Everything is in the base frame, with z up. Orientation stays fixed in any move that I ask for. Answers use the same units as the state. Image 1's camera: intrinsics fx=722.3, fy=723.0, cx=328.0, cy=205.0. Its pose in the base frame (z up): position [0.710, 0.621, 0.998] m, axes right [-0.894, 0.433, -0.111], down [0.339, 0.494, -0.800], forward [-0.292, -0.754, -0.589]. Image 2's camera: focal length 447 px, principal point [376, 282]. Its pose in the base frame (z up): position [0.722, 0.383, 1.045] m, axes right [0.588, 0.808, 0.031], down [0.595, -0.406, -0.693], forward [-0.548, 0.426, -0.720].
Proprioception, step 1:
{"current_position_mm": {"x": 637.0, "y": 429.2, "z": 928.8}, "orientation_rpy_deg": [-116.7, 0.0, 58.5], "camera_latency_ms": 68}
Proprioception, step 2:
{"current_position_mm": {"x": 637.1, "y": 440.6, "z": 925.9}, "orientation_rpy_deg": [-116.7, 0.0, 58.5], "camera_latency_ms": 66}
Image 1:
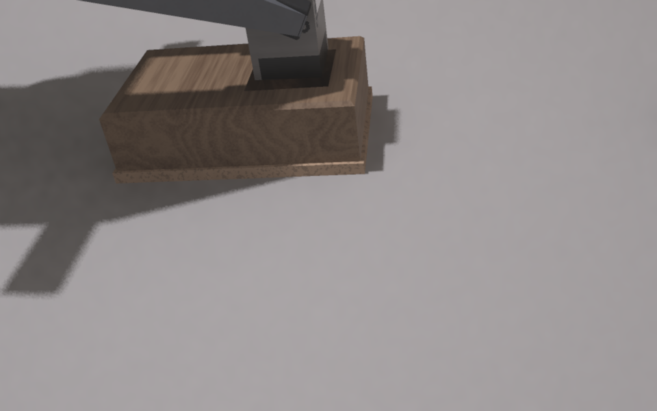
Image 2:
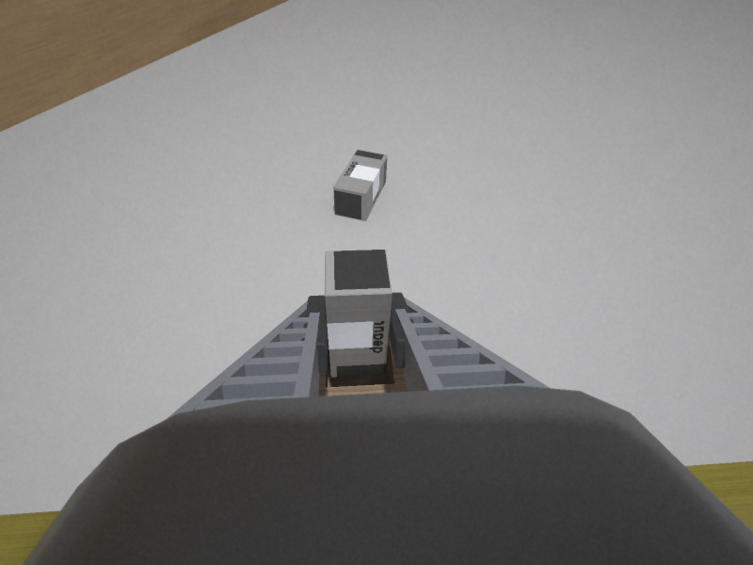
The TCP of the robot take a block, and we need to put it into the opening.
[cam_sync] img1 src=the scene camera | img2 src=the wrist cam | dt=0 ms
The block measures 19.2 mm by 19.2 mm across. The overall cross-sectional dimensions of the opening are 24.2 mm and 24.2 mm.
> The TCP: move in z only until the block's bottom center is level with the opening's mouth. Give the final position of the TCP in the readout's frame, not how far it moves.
{"x": 637.1, "y": 440.6, "z": 924.5}
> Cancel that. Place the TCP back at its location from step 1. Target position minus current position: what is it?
{"x": -0.1, "y": -11.4, "z": 2.9}
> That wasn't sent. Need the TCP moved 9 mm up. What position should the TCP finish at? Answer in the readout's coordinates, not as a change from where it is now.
{"x": 637.1, "y": 440.6, "z": 934.9}
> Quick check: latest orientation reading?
[-116.7, 0.0, 58.5]
